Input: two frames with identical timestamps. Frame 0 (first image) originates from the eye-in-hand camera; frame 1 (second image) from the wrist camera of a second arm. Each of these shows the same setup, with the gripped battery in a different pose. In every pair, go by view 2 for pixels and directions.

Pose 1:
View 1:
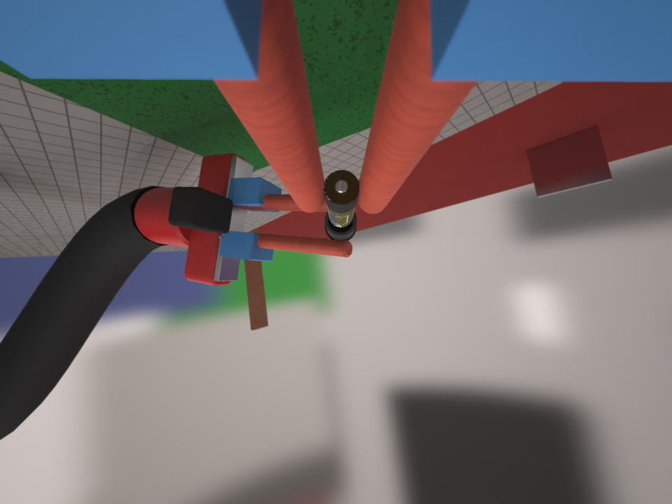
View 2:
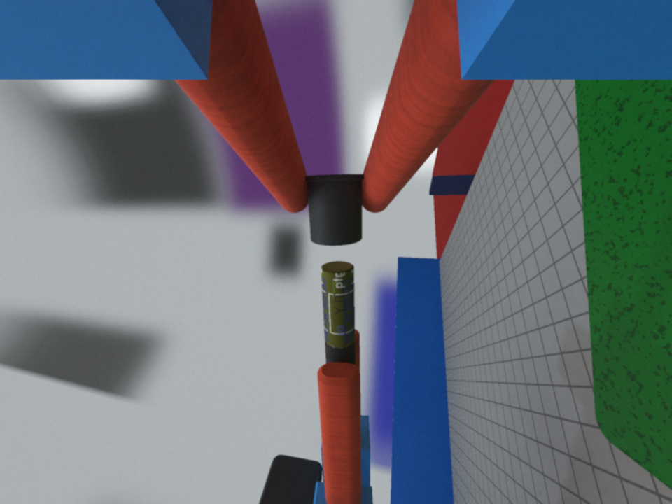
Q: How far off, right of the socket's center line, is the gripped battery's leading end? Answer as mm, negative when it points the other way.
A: 0.0

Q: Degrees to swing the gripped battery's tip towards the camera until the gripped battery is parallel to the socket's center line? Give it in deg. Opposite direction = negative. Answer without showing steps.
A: 0

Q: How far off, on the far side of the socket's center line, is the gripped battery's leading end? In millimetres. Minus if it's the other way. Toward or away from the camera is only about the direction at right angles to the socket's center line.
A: 0.0

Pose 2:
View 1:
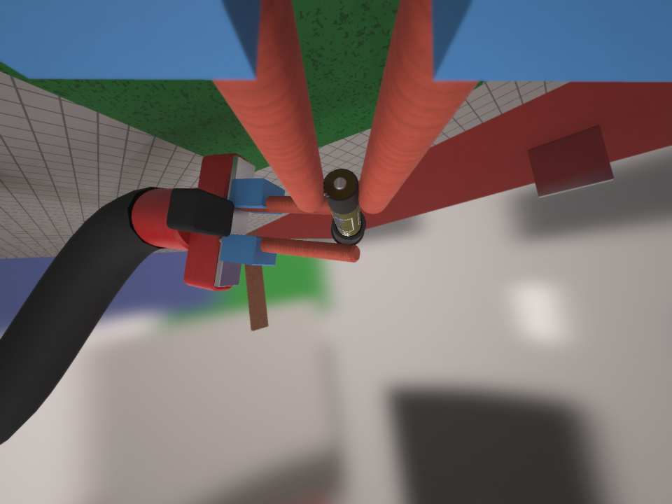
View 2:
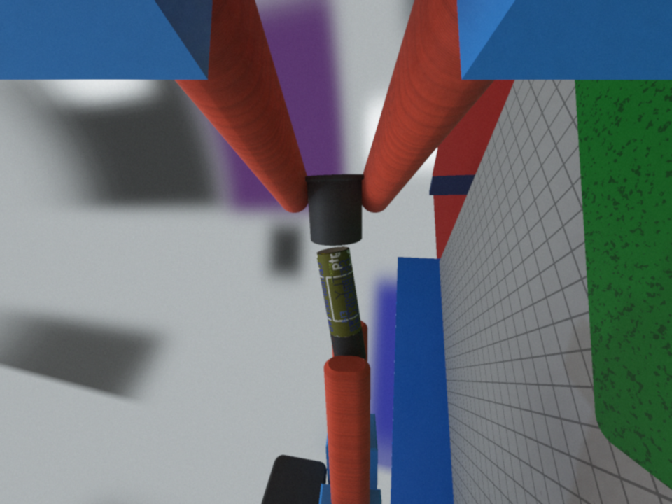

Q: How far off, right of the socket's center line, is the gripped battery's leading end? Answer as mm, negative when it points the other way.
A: -1.7

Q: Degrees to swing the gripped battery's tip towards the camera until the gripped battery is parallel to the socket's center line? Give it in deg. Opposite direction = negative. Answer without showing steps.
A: 7

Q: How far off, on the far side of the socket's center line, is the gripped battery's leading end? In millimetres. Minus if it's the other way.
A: 0.0

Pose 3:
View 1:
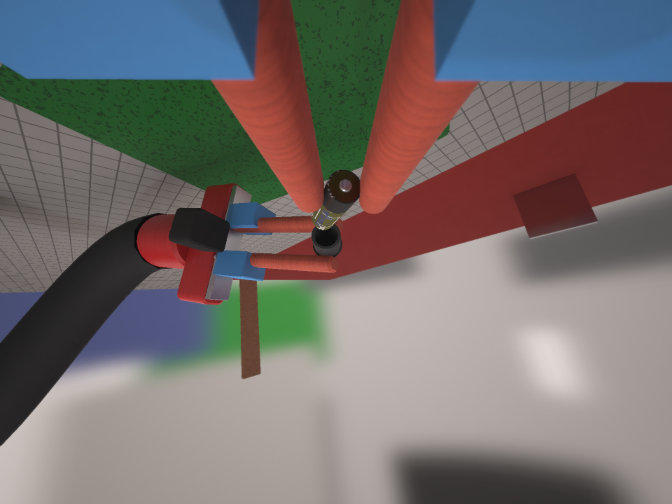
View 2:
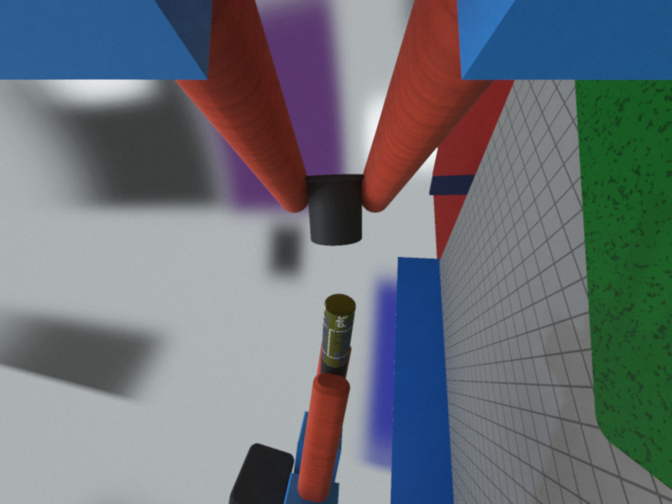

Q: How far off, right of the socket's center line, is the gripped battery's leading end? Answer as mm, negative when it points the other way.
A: 0.7

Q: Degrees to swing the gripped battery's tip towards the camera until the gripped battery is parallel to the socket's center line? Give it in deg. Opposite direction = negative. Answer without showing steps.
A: -14

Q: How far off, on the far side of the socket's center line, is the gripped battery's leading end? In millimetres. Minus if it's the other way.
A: -0.1
